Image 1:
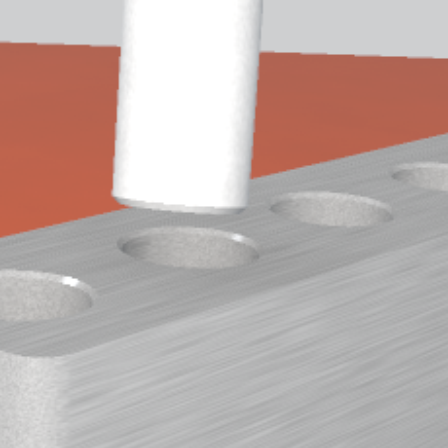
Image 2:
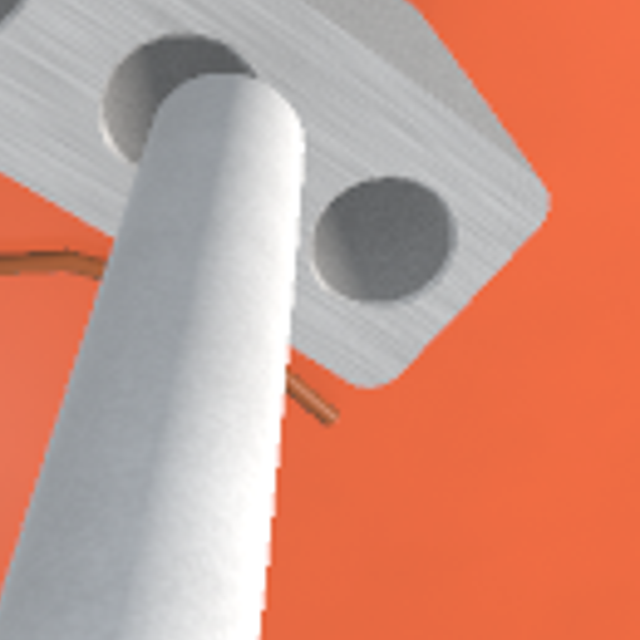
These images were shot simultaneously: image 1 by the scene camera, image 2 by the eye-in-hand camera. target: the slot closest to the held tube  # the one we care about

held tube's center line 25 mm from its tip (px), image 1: x=192, y=24
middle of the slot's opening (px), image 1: x=190, y=246
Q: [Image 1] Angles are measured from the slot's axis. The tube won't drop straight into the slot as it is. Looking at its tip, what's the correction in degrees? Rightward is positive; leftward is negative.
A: +2°
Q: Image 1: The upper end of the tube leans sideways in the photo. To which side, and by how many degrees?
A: Right, 2°
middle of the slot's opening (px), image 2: x=181, y=109
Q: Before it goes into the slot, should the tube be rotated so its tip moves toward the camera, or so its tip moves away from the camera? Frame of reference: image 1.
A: It should be rotated so its tip moves away from the camera.
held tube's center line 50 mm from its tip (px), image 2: x=184, y=354
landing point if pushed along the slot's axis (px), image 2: x=221, y=118
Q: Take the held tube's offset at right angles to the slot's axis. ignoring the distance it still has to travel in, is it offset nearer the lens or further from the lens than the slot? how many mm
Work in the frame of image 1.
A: nearer the lens, 5.0 mm
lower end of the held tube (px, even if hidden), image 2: x=227, y=140
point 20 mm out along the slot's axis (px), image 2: x=197, y=177
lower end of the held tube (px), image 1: x=179, y=208
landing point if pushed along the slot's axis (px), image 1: x=178, y=255
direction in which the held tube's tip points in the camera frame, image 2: [0.19, -0.64, 0.74]
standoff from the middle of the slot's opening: 0.69 cm
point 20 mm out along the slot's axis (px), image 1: x=196, y=108
